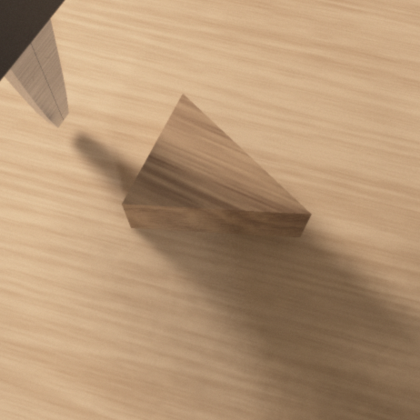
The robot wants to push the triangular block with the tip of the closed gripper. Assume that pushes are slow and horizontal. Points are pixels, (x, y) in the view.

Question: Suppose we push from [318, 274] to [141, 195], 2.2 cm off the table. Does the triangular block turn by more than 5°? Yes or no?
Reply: Yes
